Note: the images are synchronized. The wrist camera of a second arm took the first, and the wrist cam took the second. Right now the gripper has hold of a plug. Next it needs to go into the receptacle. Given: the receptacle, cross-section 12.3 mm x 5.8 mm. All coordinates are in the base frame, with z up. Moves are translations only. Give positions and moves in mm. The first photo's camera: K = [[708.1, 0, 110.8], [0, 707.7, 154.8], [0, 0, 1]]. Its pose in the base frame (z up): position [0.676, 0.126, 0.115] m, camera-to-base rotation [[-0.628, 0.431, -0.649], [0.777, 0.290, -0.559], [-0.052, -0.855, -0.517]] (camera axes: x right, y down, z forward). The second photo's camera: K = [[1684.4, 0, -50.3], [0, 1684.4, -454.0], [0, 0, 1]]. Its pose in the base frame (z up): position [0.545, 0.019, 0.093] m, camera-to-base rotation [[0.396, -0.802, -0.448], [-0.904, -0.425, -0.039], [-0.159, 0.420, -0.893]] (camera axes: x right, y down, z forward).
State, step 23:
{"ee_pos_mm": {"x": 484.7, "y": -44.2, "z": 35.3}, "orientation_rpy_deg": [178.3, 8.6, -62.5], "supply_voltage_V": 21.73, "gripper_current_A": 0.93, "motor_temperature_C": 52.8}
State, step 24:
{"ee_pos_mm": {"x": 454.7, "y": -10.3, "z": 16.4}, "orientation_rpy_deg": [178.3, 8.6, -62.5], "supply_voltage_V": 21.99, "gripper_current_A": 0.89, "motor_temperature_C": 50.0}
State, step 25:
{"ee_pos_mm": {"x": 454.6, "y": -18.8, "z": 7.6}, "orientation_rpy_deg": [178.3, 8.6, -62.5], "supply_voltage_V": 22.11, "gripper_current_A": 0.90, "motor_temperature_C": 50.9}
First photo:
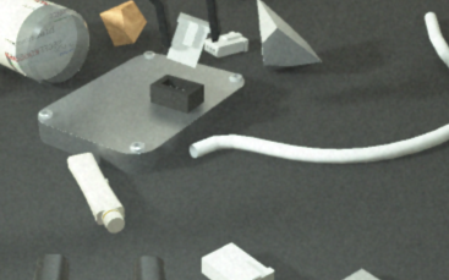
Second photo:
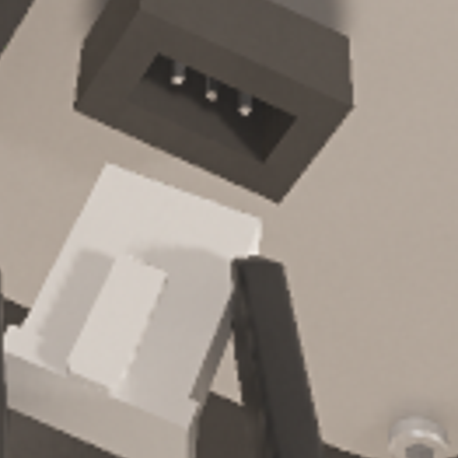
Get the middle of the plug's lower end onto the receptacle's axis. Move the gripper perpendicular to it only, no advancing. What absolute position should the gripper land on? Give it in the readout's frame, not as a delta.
{"x": 456.1, "y": -20.2, "z": 7.6}

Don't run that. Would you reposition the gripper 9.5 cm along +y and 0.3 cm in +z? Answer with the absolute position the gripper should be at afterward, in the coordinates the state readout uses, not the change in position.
{"x": 454.6, "y": 76.2, "z": 10.6}
